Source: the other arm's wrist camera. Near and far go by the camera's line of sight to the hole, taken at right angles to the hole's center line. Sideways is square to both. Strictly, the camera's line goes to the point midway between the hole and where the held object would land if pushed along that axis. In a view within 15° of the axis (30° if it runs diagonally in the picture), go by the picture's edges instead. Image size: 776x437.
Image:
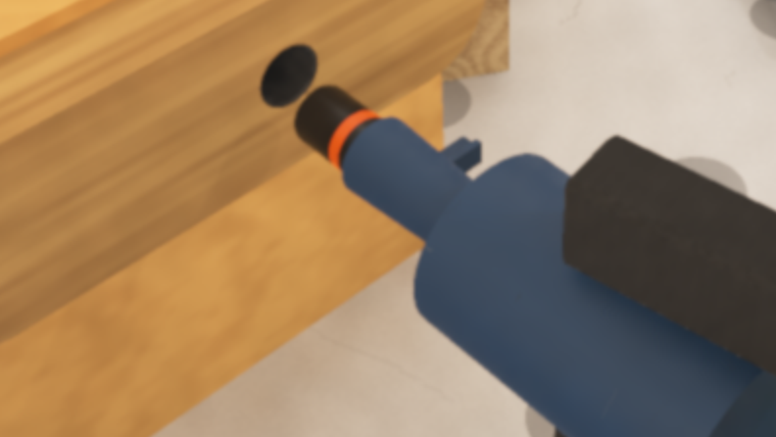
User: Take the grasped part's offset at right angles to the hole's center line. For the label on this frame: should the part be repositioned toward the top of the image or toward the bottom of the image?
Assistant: Top
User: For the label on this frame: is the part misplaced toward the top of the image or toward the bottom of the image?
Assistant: Bottom
